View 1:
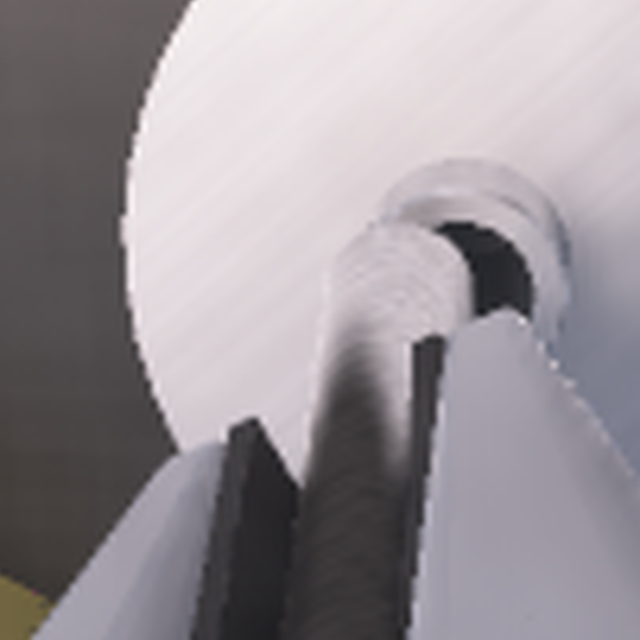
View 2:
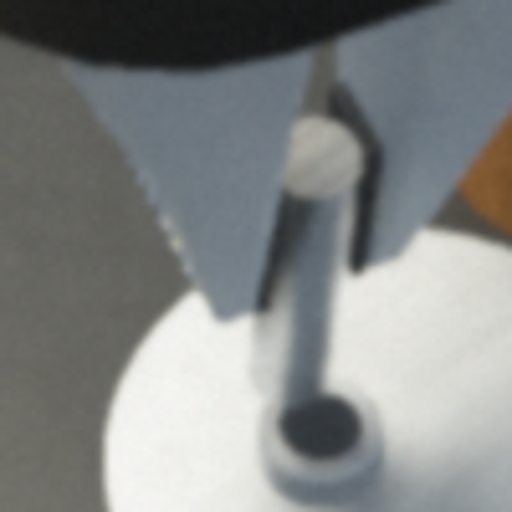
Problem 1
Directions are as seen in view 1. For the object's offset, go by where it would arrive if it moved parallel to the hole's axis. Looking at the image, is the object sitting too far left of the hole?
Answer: Yes
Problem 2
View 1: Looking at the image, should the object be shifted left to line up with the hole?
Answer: No
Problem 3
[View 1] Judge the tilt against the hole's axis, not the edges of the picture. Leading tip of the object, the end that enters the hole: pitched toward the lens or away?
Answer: Toward the lens
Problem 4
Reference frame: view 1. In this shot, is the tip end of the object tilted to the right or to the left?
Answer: It's tilted to the left.
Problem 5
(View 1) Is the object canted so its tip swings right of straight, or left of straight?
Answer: Left
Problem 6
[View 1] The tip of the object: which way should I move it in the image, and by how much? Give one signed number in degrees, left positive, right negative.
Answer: -4.2°
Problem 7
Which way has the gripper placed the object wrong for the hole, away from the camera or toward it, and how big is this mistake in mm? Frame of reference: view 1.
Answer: Toward the camera, 1.9 mm.
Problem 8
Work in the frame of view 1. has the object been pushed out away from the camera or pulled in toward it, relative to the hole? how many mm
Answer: pulled in toward the camera, 1.9 mm
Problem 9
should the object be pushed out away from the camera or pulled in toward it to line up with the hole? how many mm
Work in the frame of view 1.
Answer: pushed out away from the camera, 1.9 mm
